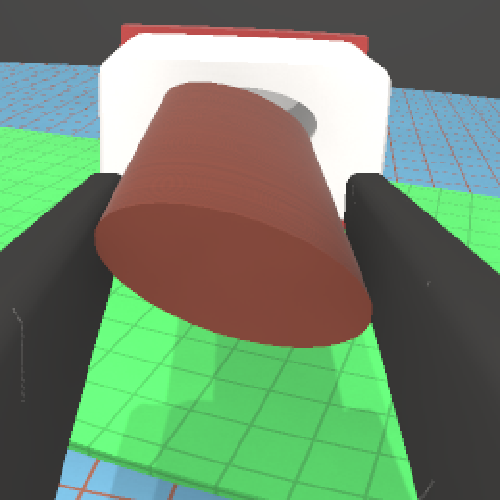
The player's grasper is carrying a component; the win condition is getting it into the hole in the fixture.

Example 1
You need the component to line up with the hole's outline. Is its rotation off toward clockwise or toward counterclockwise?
It's off toward clockwise.
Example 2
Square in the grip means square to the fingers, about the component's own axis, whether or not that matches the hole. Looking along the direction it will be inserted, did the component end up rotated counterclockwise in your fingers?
No
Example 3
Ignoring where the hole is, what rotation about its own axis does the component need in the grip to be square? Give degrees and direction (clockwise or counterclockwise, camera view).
21° counterclockwise
